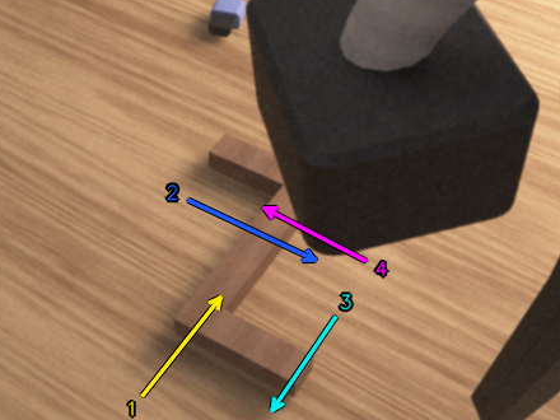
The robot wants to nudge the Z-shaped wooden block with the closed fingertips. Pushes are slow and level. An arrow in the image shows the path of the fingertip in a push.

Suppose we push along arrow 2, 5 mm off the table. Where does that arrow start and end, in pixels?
From [189, 200] to [314, 259]

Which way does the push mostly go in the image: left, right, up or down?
right

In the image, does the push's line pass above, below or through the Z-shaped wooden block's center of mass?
Above it

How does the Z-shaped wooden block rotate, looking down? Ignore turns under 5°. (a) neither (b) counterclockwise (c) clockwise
c
